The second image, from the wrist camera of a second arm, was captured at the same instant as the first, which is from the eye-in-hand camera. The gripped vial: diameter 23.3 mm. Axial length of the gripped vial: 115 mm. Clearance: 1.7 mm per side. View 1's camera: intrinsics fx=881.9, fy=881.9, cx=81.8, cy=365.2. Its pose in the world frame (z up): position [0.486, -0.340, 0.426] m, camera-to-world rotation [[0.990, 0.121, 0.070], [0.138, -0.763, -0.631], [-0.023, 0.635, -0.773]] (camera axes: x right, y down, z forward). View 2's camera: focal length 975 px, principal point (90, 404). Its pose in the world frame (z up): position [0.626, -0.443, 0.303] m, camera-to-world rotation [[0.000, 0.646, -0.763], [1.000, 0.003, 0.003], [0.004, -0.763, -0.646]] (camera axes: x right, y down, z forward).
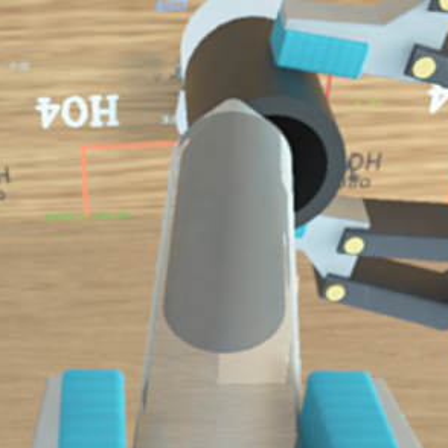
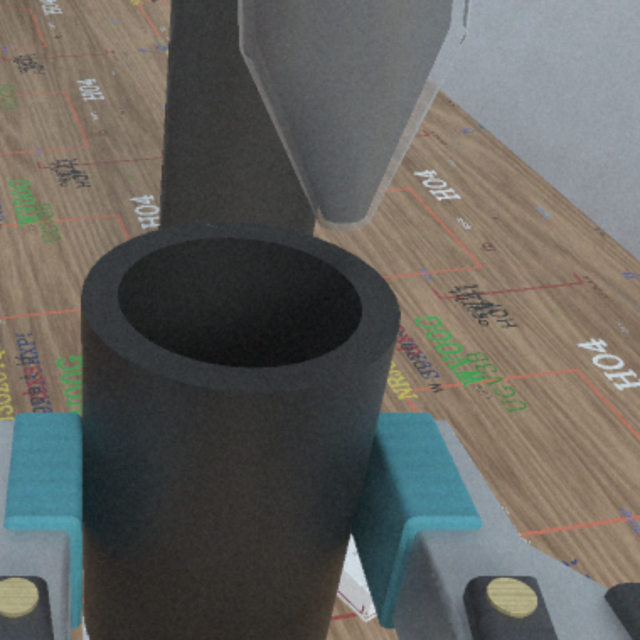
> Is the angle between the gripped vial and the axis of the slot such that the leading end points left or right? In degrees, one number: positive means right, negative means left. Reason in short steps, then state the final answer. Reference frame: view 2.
Leading end at (343, 220)
20 mm back along its center line: (350, 46)
If it were straight, that would be at (374, 49)
The difference has a component of 24.3 px left
At about 9.71 px/mm, that's 24.3 / 9.71 = 2.5 mm
Its rear end leans asin(2.5 / 20) = 7° that way, so its leading end points right
=> 7

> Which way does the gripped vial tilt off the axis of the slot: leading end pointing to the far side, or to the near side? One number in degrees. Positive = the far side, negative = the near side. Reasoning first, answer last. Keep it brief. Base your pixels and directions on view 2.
Leading end at (343, 220)
20 mm back along its center line: (350, 46)
If it were straight, that would be at (374, 49)
The difference has a component of 2.7 px to the far side
At about 3.08 px/mm, that's 2.7 / 3.08 = 0.9 mm
Its rear end leans asin(0.9 / 20) = 3° that way, so its leading end points to the near side
=> -3

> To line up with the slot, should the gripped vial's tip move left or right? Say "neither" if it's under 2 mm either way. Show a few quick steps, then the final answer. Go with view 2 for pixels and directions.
Leading end at (343, 220), slot at (238, 296)
Gap along the axis ≈ 3.1 mm
Pushed straight in, it lands at (339, 244)
Its miss has a component of 92.4 px right
Scale that way ≈ 8.84 px/mm
Offset = 92.4 / 8.84 = 10.5 mm
=> Left

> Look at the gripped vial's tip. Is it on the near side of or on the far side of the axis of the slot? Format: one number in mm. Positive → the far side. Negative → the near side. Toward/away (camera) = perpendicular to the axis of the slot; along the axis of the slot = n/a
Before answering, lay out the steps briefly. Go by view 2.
View 2: leading end at (343, 220), slot at (238, 296)
View 1: leading end at (232, 111), slot at (267, 170)
Let g be the gap along the axis, d the offset away from view 2's camera, and s the offset to the right in view 2
s ≈ 10.4 mm
In view 2 it looks 9.9 mm out along the axis: 0.85 g + 0.52 d - 0.03 s = 9.9
In view 1 it looks -13.9 mm out along the axis: 0.47 g - 0.57 d - 0.68 s = -13.9
Solving: g = 3.1 mm, d = 14.5 mm
=> 14.5
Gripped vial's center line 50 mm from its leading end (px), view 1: (225, 255)
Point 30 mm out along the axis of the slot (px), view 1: (283, 239)
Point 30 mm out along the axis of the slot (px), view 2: (269, 15)
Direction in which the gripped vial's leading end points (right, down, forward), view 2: [0.11, 0.82, 0.56]
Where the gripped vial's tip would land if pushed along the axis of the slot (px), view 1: (231, 105)

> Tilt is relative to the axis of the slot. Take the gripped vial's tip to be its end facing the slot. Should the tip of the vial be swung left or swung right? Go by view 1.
It should be swung left.

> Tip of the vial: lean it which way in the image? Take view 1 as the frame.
Left
